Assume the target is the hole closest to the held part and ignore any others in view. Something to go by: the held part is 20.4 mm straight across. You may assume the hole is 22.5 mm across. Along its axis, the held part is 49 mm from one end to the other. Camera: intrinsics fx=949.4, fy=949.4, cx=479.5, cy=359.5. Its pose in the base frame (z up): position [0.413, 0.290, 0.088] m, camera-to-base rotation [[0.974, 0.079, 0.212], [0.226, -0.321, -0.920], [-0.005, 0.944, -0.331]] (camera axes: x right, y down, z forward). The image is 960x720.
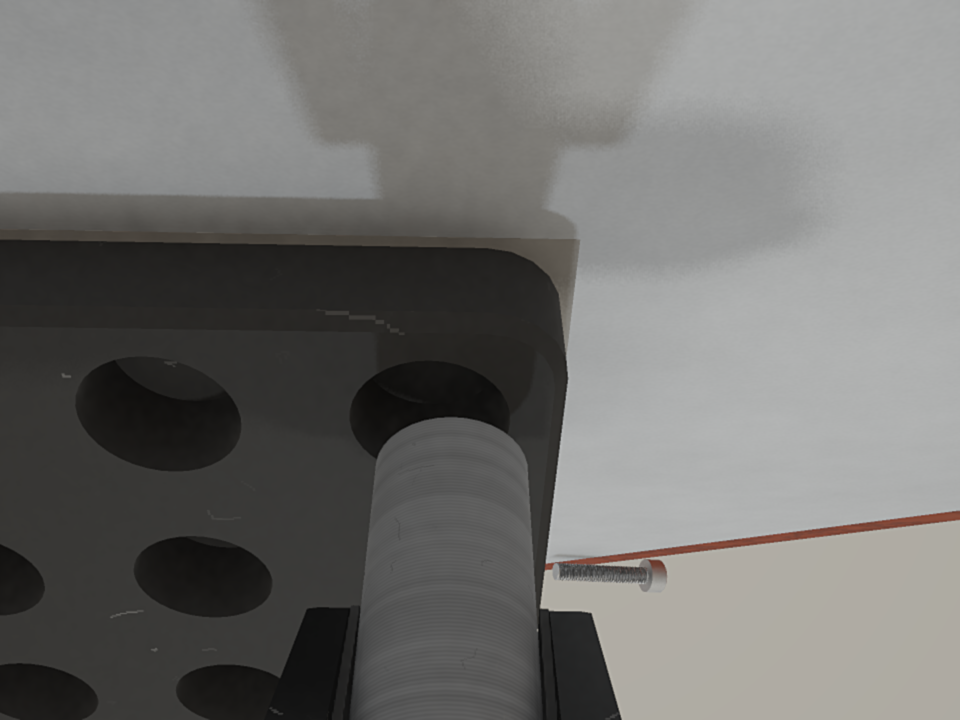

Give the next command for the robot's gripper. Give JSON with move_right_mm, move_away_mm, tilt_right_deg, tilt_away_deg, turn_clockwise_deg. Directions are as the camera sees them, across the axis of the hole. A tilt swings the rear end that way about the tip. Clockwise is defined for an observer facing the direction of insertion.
{"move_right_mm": -3.2, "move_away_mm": -1.3, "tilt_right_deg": 0, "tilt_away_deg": 1, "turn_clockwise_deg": 0}
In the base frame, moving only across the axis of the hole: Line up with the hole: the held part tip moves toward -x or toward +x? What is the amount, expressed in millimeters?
3.3 mm -x
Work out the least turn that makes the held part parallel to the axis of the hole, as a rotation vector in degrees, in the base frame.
[1, 0, 0]
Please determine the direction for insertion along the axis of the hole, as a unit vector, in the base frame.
[0.10, -0.48, -0.87]
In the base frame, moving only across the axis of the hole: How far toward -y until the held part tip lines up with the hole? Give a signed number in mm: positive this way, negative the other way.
-0.5
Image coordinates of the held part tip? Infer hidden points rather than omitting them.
[451, 461]
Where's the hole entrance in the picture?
[430, 420]
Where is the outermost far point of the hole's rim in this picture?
[429, 474]
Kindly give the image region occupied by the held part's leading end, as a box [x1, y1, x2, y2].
[391, 418, 511, 501]
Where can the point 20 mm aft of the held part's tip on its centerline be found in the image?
[449, 583]
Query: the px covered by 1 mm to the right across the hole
7.2
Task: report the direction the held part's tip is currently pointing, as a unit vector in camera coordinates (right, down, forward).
[-0.01, -0.64, 0.77]
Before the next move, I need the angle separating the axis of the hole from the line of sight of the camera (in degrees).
45
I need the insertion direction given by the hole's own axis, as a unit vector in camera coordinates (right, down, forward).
[-0.01, -0.66, 0.75]
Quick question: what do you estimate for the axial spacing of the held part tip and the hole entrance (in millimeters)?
6.5
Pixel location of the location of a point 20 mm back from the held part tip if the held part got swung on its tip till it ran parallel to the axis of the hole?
[450, 585]
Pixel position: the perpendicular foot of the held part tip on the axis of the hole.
[428, 454]
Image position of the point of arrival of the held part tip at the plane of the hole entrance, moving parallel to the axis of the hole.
[452, 427]
